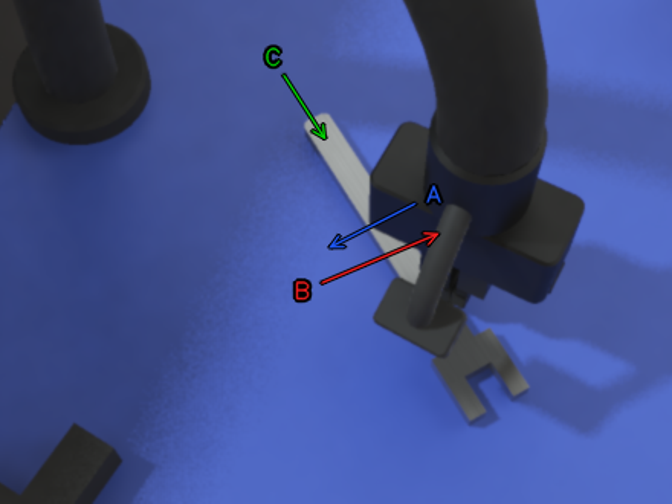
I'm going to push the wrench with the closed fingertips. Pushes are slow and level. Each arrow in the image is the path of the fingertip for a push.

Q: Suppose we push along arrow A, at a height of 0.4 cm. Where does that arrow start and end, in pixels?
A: From [415, 203] to [330, 246]

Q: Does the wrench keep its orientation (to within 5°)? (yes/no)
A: no
